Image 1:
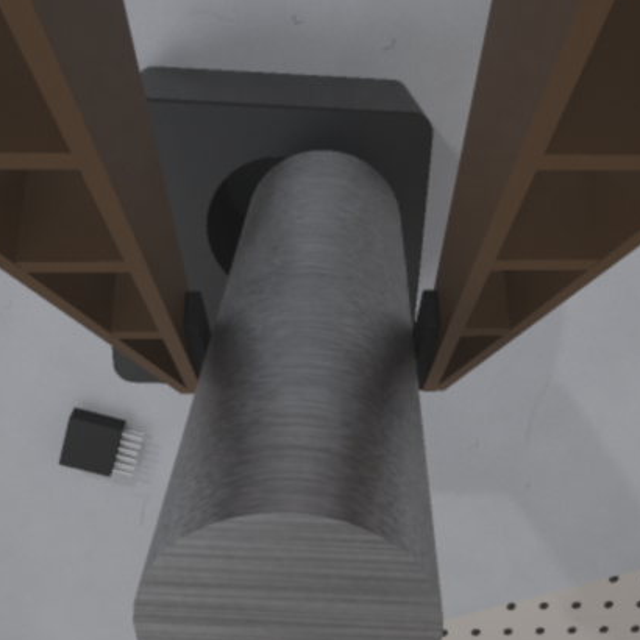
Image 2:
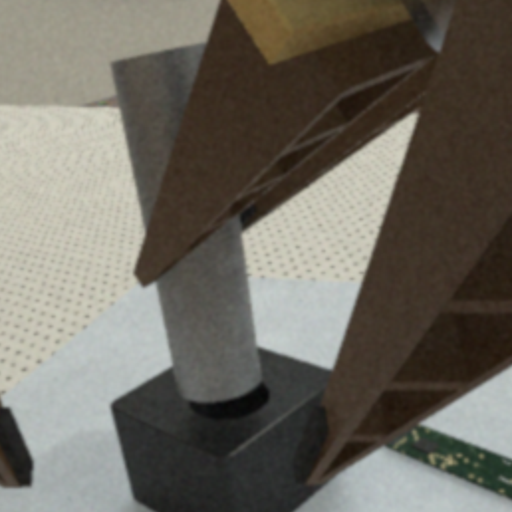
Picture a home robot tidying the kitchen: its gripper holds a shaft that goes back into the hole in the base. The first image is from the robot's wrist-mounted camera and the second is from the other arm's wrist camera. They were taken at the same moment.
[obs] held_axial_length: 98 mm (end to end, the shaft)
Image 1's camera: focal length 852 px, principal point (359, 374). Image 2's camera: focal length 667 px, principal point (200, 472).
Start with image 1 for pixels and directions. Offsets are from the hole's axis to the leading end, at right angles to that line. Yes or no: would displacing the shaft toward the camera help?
No
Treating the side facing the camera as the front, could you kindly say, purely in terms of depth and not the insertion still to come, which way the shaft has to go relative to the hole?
Toward the back
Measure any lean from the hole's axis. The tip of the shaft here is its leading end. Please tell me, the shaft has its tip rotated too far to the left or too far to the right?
Too far to the right.
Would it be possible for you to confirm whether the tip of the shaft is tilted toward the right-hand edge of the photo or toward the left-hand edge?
It is tilted toward the right-hand edge.
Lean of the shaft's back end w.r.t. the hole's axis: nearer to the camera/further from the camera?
further
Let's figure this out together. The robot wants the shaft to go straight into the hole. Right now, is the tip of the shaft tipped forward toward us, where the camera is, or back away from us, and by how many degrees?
Forward toward us, 6 degrees.
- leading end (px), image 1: (324, 225)
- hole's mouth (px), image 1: (279, 229)
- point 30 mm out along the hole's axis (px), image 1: (274, 281)
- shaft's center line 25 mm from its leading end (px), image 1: (319, 283)
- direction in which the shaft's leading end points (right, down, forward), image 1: [0.00, -0.54, 0.84]
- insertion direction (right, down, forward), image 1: [-0.05, -0.45, 0.89]
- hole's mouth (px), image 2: (229, 397)
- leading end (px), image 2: (219, 382)
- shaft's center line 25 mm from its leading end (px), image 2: (207, 312)
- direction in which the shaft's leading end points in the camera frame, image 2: [0.17, 0.84, 0.52]
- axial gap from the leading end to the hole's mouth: 12.2 mm
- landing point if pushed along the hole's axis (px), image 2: (223, 412)
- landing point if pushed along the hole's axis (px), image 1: (323, 207)
